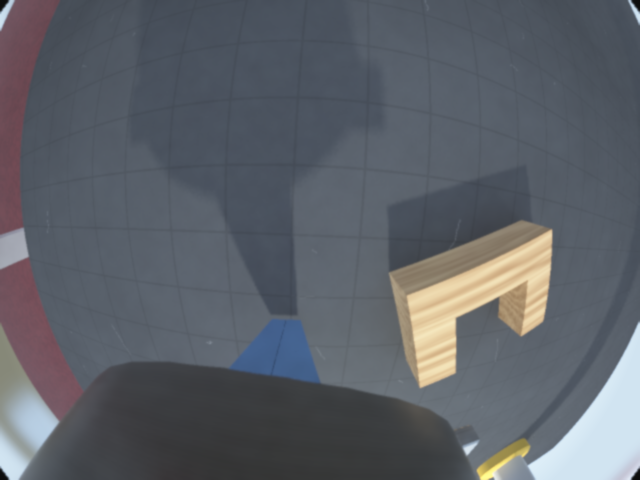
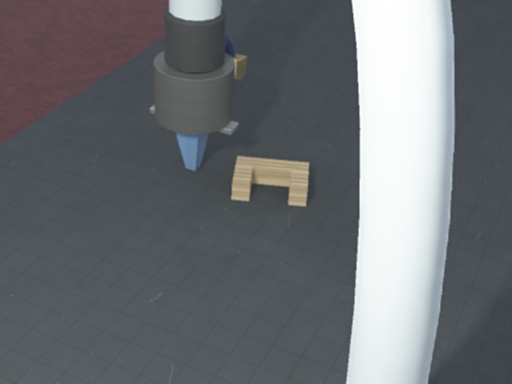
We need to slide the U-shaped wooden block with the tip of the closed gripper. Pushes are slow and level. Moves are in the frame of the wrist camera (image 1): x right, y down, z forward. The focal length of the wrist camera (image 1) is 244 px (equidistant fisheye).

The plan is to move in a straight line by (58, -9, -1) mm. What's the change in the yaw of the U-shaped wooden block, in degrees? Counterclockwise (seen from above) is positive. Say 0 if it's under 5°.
0

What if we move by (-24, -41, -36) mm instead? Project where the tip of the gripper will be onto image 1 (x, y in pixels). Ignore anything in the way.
(186, 230)

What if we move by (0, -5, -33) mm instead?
(272, 351)

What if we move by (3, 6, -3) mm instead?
(294, 345)
